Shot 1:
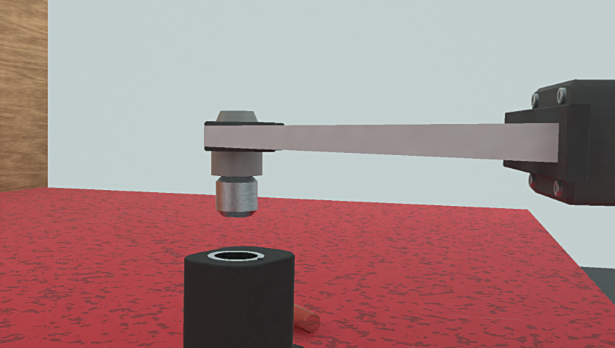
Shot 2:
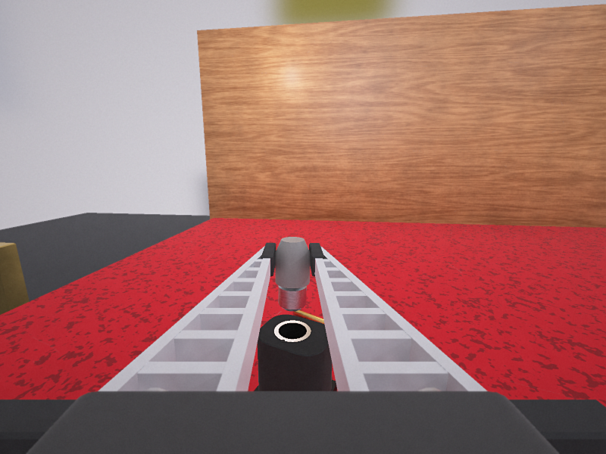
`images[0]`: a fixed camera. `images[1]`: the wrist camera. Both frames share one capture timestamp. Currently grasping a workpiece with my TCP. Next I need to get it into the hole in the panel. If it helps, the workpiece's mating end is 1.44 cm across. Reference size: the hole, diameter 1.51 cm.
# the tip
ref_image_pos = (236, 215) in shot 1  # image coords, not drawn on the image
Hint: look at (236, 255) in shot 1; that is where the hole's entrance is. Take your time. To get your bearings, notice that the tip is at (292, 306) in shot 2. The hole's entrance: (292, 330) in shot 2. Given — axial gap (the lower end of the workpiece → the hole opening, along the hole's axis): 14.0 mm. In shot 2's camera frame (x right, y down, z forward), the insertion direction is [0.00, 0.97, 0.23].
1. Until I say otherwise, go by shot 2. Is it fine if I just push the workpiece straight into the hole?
Yes. It's lined up and straight, so guide it straight in.

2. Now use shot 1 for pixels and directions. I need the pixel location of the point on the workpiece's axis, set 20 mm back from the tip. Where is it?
(236, 157)

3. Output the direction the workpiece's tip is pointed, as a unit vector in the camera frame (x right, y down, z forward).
[-0.01, 1.00, 0.06]

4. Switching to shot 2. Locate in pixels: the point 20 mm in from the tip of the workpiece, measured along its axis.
(292, 270)

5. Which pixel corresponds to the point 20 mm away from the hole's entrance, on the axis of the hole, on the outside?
(292, 295)

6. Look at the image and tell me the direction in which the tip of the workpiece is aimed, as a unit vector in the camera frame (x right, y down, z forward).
[-0.01, 0.98, 0.21]

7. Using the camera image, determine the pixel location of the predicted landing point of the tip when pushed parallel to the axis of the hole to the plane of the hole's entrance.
(292, 330)

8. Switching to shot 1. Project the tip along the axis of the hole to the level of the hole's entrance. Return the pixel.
(236, 255)
